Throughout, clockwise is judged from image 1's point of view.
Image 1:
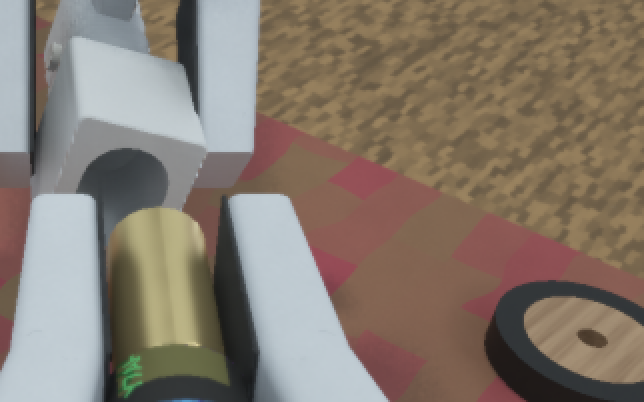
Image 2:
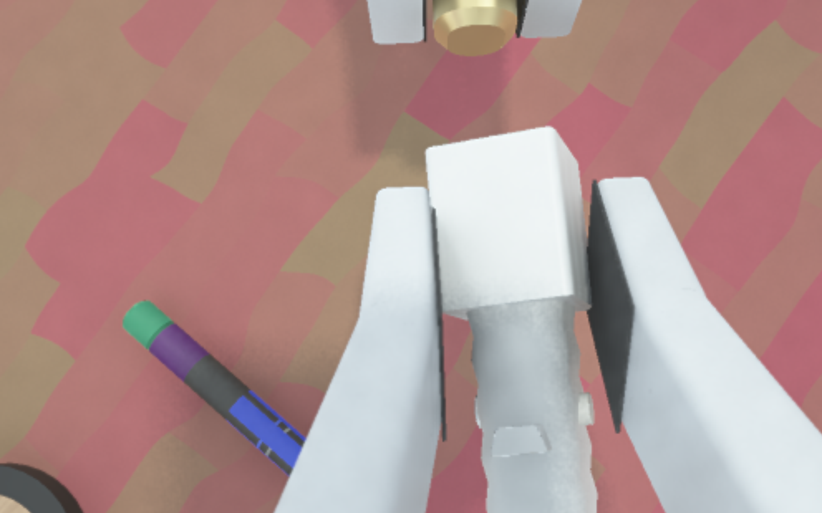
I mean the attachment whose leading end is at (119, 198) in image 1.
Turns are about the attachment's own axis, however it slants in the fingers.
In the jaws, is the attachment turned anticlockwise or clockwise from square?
Clockwise
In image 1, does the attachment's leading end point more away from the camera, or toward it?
Toward
